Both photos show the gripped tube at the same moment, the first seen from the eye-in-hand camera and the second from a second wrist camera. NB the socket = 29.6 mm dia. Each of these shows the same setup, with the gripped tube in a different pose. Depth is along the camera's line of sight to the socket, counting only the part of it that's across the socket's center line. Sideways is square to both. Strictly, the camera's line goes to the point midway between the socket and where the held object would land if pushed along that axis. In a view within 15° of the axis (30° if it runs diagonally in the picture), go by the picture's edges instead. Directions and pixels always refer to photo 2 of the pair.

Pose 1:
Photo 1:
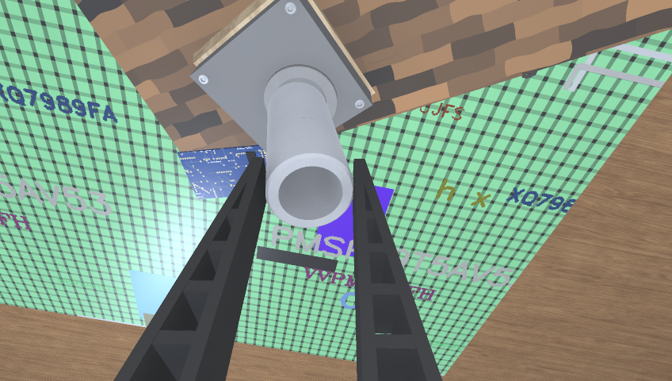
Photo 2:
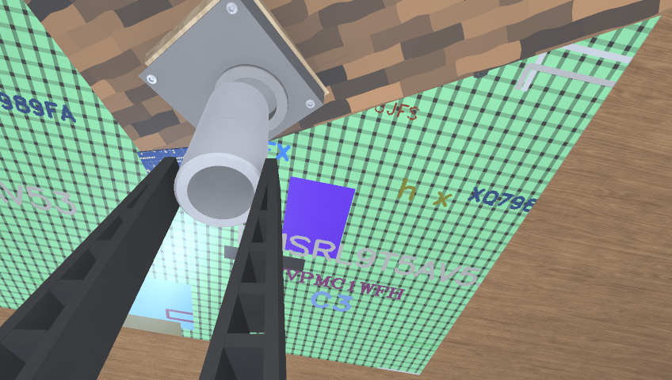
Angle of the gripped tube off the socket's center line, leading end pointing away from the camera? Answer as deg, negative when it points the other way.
10

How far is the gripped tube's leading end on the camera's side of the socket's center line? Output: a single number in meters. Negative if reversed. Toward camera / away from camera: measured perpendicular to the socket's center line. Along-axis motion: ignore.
0.011

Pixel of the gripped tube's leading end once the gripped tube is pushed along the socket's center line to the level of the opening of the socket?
(250, 82)

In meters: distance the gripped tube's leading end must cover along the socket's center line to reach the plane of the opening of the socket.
0.032 m

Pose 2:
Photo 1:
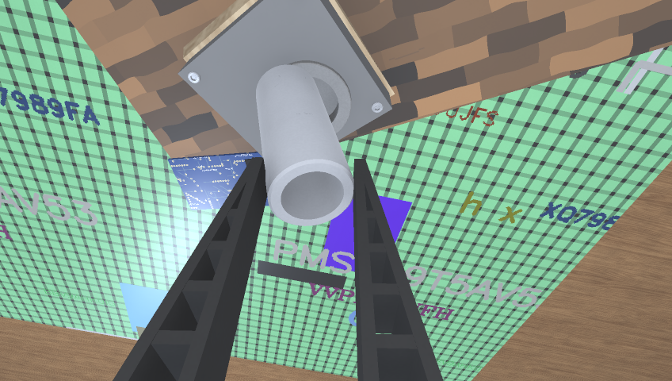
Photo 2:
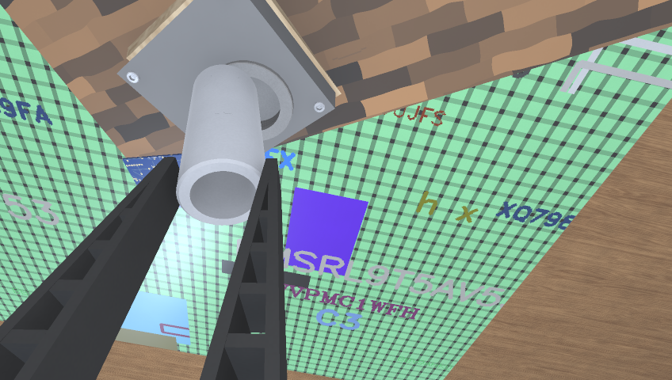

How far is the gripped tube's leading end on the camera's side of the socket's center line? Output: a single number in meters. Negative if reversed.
0.001

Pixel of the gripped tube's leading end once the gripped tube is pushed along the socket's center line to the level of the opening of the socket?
(227, 91)

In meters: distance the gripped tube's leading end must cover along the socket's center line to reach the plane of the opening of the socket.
0.003 m
